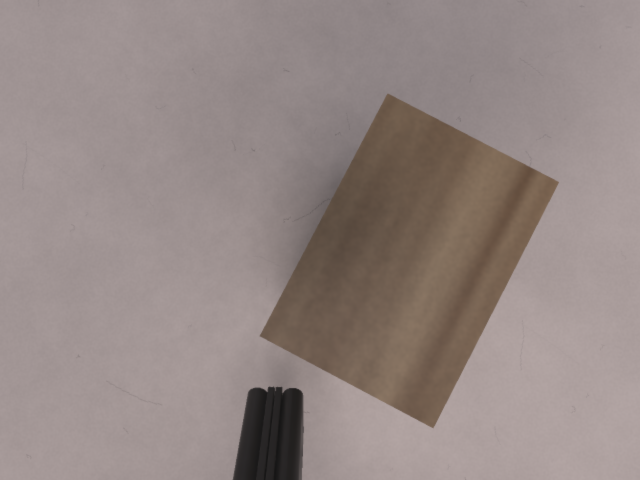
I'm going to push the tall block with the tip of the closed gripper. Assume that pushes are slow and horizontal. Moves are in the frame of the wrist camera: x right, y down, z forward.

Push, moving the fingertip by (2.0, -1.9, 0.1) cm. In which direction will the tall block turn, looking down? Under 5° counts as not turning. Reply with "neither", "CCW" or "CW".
CCW

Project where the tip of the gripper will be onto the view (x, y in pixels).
(361, 330)
